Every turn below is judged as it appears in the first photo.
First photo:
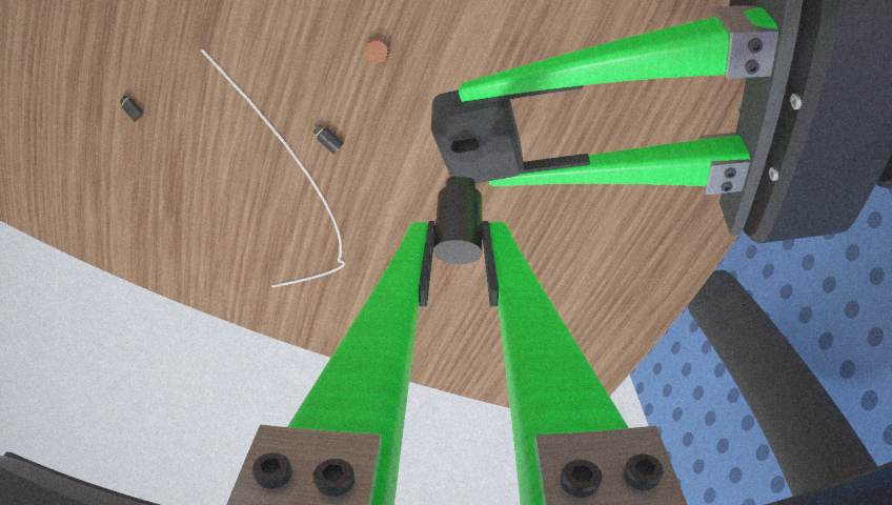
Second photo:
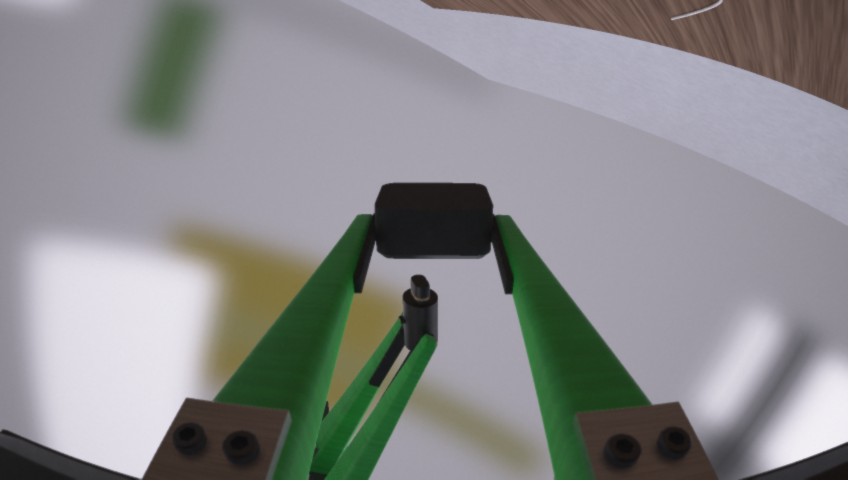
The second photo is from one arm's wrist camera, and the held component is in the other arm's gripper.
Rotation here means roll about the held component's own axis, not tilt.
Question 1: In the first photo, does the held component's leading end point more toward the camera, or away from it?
Away
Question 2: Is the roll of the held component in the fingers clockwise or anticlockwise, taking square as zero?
Clockwise
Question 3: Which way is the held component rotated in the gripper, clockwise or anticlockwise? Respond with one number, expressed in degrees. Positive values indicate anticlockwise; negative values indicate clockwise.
-4
